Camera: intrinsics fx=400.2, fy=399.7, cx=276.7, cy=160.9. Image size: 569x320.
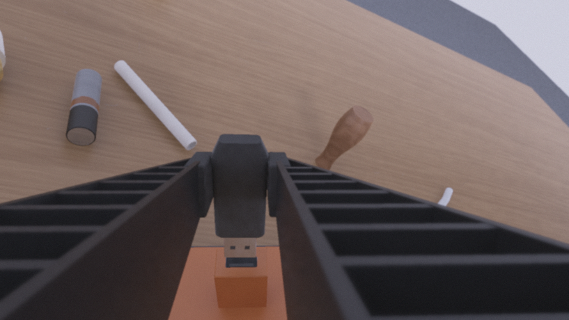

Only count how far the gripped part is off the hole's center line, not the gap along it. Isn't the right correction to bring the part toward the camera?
No
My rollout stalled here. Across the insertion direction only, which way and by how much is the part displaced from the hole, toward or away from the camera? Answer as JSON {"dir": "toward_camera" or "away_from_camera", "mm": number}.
{"dir": "toward_camera", "mm": 0.8}
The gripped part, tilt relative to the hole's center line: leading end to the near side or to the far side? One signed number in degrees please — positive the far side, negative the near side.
-9
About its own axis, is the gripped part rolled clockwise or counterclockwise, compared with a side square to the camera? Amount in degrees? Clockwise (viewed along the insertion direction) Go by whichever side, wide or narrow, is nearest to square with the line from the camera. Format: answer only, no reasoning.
clockwise, 2°
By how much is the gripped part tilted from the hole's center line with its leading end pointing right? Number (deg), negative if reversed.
-2
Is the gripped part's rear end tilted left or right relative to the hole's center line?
right
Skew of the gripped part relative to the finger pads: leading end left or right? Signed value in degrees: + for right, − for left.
-1
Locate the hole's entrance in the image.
(241, 261)
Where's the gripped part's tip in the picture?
(240, 253)
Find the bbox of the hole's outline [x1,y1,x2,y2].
[225, 256, 257, 267]
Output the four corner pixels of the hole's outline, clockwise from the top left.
(225, 256), (257, 256), (257, 267), (225, 267)
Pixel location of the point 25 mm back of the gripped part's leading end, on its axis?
(240, 204)
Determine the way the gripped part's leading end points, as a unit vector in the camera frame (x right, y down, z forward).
[-0.05, 0.81, 0.58]
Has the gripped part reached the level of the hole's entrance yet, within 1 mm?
no
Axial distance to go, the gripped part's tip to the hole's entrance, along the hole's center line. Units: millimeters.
7.3 mm
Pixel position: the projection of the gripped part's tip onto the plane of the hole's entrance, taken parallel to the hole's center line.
(240, 263)
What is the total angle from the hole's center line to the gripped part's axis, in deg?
9°
